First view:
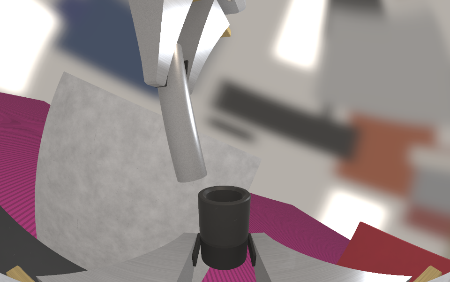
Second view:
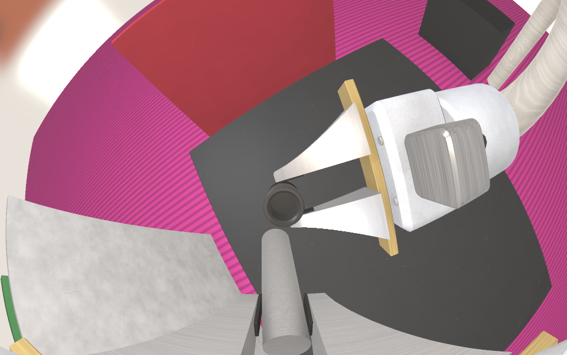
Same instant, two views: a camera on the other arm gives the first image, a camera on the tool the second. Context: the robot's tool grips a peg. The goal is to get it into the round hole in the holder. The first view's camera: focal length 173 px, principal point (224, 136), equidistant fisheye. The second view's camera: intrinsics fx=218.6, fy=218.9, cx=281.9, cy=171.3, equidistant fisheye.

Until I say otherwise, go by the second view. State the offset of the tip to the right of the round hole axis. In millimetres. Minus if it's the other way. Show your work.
Tip at (275, 240), round hole at (283, 207)
Gap along the axis ≈ 3.9 mm
Pushed straight in, it lands at (275, 237)
Its miss has a component of 7.4 px left
Scale that way ≈ 2.0 px/mm
Offset = 7.4 / 2.0 = 3.7 mm
So: -3.7
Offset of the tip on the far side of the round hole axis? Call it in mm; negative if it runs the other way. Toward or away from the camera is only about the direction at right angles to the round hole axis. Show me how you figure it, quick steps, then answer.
The second view: tip at (275, 240), round hole at (283, 207)
The first view: tip at (192, 177), round hole at (224, 193)
Let g be the gap along the axis, d the offset away from the second view's camera, and s the offset to the right in the second view
s ≈ -3.7 mm
In the second view it looks 16.2 mm out along the axis: 0.21 g + 0.97 d + 0.08 s = 16.2
In the first view it looks 6.7 mm out along the axis: 0.93 g + 0.12 d - 0.34 s = 6.7
Solving: g = 3.8 mm, d = 16.2 mm
So: 16.2
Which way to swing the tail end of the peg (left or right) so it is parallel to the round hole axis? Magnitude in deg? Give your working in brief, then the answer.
Tip at (275, 240)
50 mm back along its center line: (284, 323)
If it were straight, that would be at (271, 300)
The difference has a component of 13.8 px right
At about 3.43 px/mm, that's 13.8 / 3.43 = 4.0 mm
Its tail end leans asin(4.0 / 50) = 5° that way, so its tip points left
So: 5° left
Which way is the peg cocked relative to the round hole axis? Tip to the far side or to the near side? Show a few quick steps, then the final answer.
If it were straight, the peg would be seen about 21° from end-on
It's seen about 32° from end-on
Its tail end leans 32 - 21 = 11° to the far side, so its tip points to the near side
So: near side
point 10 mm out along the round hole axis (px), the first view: (224, 168)
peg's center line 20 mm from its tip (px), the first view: (181, 132)
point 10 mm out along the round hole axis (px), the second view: (284, 212)
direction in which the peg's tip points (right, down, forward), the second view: [-0.08, -0.25, 0.97]
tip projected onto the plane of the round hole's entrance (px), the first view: (192, 185)
